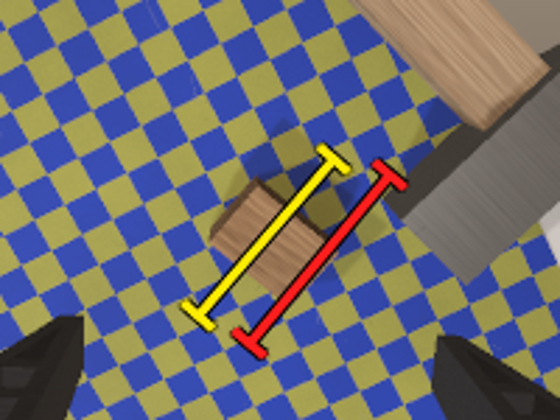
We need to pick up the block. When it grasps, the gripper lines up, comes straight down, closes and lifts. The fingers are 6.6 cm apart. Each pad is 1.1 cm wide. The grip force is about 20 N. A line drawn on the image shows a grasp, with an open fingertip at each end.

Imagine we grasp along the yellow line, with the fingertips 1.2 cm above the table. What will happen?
It's held firmly, and lifts cleanly.
